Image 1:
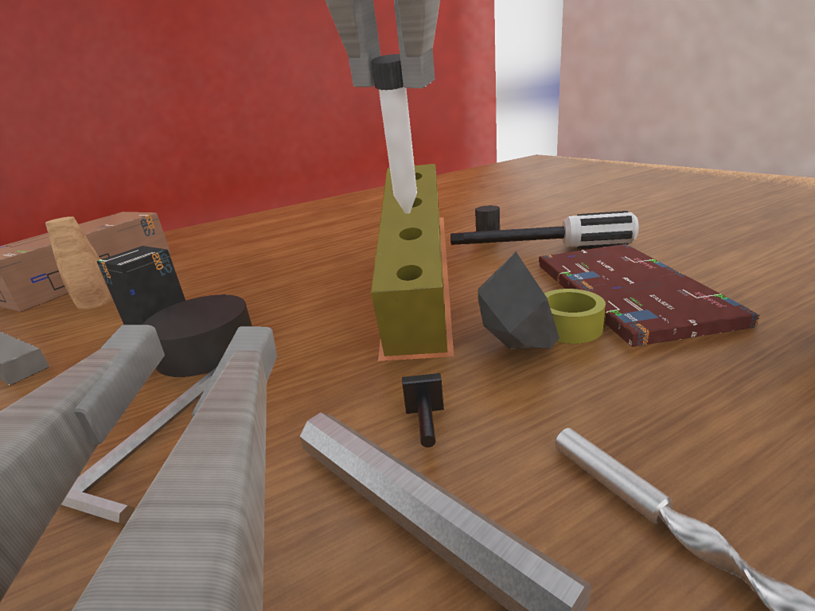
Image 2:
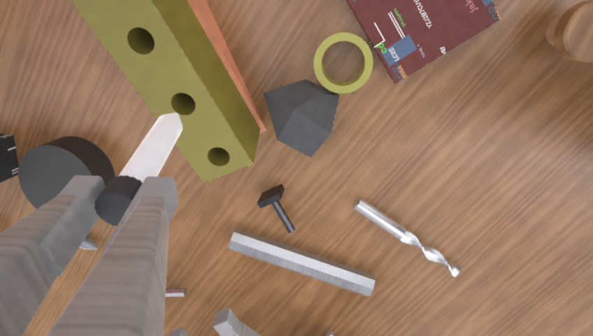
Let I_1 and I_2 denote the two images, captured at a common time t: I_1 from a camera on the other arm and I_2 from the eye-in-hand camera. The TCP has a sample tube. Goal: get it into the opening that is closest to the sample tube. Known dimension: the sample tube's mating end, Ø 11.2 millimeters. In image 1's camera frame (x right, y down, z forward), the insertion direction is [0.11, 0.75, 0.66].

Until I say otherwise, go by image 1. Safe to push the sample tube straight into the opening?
Yes. It's lined up and straight, so guide it straight in.
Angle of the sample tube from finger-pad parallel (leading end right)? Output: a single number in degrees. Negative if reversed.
0
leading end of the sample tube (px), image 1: [407, 212]
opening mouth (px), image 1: [410, 233]
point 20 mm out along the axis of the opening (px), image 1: [406, 197]
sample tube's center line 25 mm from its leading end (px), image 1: [401, 163]
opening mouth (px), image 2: [183, 104]
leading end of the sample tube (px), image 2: [175, 115]
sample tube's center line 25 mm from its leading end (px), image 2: [159, 142]
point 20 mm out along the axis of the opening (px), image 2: [171, 122]
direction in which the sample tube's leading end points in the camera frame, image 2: [0.00, -0.55, 0.83]
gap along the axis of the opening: 12.2 mm
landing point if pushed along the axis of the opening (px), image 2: [182, 104]
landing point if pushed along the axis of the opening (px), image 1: [410, 233]
